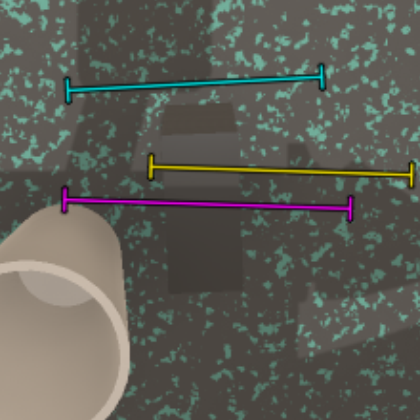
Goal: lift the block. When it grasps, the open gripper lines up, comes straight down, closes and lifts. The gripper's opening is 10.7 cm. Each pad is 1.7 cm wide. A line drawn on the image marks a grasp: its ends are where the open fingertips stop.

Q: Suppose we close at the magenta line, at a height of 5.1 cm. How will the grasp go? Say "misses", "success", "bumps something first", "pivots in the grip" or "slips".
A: misses
